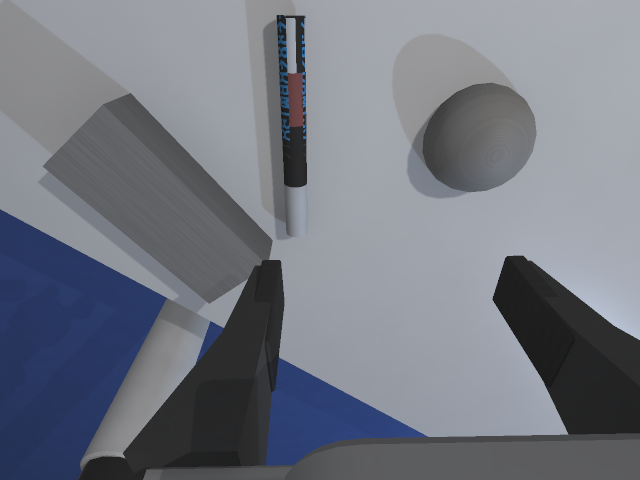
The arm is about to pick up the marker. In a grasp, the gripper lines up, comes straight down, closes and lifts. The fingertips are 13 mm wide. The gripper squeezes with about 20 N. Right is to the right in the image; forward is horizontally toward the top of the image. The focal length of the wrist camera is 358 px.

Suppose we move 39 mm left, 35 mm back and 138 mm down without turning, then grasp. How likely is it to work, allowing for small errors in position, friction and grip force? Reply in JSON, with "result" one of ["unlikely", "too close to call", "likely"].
{"result": "unlikely"}
